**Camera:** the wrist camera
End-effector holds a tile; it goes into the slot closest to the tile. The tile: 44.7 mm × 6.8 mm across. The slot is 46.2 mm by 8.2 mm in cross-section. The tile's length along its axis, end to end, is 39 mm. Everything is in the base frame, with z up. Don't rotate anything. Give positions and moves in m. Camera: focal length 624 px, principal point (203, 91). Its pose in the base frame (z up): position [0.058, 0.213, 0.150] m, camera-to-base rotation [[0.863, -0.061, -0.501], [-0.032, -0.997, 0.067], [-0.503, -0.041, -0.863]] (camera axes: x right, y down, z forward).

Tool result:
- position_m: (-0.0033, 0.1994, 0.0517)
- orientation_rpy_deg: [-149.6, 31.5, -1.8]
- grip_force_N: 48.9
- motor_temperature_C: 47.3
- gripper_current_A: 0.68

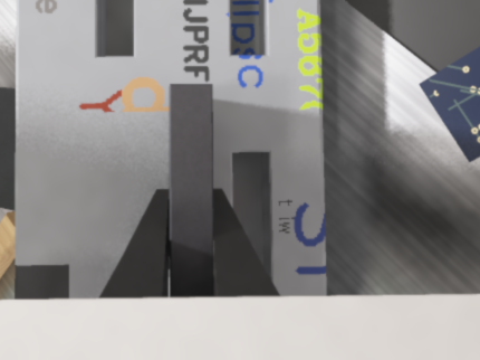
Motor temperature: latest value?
47.3 C
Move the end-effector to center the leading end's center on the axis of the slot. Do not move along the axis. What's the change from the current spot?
(0.0122, -0.0134, -0.0076)
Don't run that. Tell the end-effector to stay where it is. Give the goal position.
(-0.0033, 0.1994, 0.0517)
